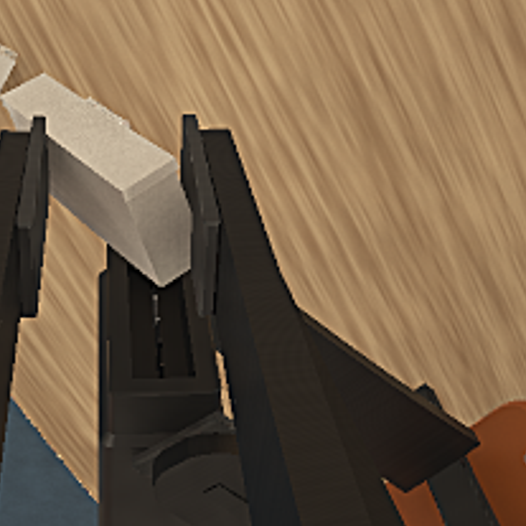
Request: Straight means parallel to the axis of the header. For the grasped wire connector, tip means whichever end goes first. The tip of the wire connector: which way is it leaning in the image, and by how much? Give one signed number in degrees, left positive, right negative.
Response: -16.9°
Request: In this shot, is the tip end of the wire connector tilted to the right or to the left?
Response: It's tilted to the right.
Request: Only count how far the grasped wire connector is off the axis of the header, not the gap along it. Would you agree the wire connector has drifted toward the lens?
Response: No
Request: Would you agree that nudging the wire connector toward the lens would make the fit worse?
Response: No
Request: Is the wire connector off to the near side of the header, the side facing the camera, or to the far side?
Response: far
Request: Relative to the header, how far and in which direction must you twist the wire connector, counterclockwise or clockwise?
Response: Twist it 30.1° clockwise.
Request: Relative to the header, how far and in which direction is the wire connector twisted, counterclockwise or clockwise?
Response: It's twisted 30.1° counterclockwise.
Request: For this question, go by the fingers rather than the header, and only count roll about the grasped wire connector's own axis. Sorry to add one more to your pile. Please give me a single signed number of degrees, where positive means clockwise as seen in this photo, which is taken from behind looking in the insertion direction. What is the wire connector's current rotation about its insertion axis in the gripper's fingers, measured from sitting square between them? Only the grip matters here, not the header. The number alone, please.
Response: -31.1
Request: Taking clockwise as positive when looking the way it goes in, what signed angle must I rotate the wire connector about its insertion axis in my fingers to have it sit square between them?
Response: 31.1°
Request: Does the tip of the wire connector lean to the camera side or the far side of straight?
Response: It leans to the far side, by 7.3°.
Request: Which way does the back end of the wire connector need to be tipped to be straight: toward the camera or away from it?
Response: The back end needs to be tipped away from the camera.
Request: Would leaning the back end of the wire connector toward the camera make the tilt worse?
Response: Yes
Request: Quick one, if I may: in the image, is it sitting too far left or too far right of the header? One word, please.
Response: left
